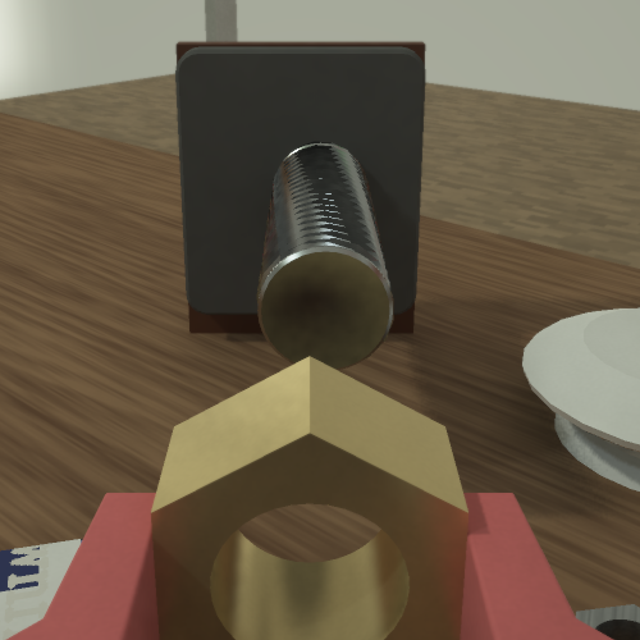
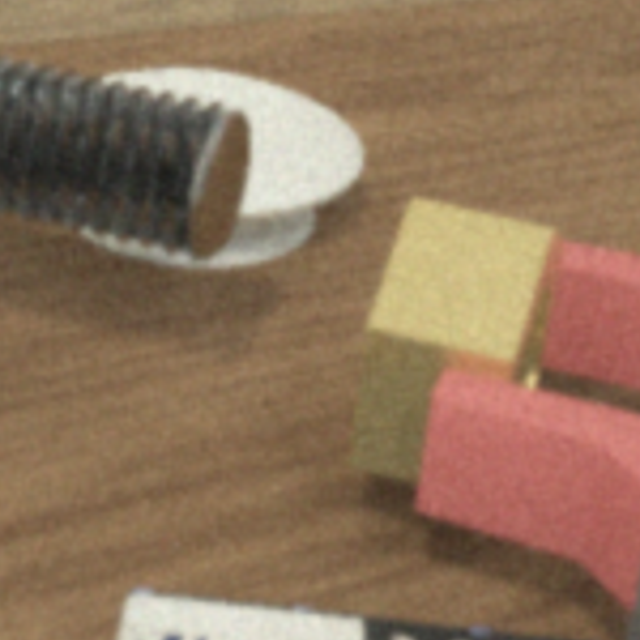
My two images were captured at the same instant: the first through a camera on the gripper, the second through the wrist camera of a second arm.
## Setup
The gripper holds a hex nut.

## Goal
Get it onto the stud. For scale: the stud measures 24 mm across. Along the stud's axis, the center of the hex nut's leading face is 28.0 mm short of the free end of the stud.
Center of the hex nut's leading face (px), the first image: (309, 492)
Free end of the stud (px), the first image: (325, 312)
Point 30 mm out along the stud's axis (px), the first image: (328, 399)
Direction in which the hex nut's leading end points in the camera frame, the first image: [0.00, -0.33, 0.94]
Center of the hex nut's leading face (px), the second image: (392, 334)
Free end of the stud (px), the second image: (227, 185)
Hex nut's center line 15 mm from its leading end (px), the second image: (492, 358)
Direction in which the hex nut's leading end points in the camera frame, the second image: [-0.95, -0.21, 0.21]
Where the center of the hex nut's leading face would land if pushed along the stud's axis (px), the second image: (212, 291)
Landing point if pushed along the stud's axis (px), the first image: (309, 398)

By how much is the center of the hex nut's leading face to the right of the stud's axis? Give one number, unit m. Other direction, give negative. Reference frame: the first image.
-0.0030

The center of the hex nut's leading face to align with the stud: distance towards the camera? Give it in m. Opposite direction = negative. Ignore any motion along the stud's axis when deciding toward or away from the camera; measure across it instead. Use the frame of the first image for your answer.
+0.0164

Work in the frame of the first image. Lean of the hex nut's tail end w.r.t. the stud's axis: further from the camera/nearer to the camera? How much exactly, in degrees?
0°

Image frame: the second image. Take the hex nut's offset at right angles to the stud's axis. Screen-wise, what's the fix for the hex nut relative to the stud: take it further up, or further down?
Take it further up on the screen.

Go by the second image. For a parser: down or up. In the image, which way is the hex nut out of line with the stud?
down
